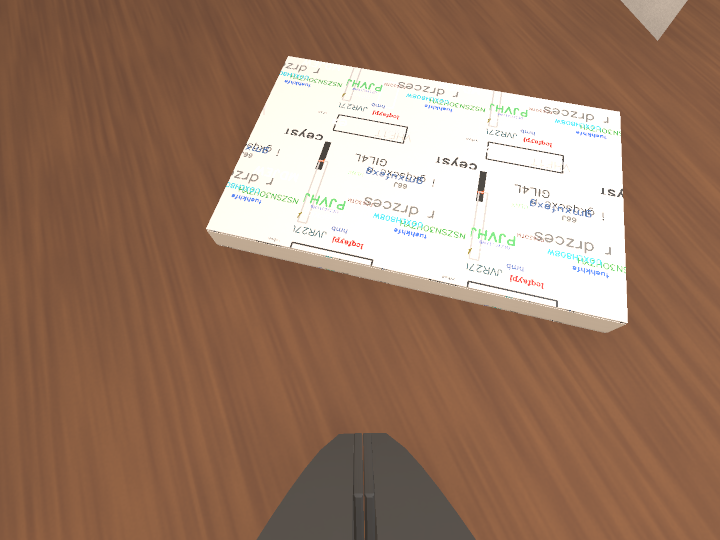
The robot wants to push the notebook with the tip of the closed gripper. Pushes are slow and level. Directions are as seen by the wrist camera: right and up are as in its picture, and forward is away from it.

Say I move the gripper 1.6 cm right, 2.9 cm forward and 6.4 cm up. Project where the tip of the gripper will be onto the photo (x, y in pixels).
[409, 227]

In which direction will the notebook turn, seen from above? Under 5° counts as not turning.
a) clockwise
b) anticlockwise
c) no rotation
c
